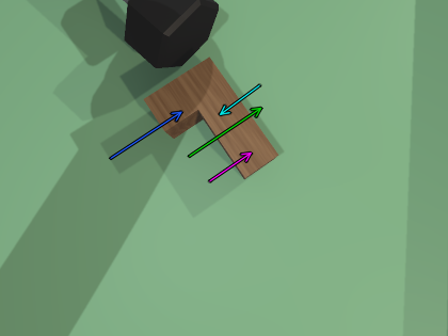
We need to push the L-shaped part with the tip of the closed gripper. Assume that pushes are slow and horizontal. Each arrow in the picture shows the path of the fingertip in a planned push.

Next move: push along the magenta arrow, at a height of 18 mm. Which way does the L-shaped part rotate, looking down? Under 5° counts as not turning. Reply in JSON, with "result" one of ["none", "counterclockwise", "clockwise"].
{"result": "counterclockwise"}
